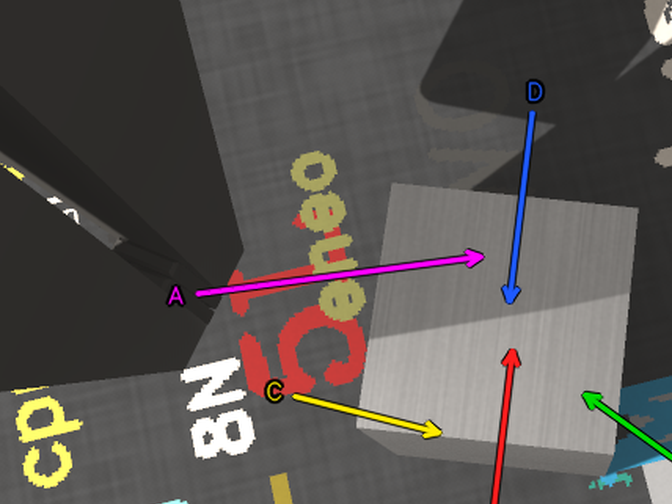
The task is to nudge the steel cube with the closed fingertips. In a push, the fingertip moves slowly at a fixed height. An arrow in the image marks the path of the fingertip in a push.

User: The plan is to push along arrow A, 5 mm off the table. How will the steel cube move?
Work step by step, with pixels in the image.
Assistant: The push goes from [198, 293] to [480, 256].
In the image, it goes mostly right.
The center of mass is at [507, 342]. Projected to the push's height, it's at [511, 358].
The push's line passes above the center of mass.
Pushing right, above the center of mass, turns it clockwise.
Answer: It slides, and turns clockwise by about 25° (seen from above).
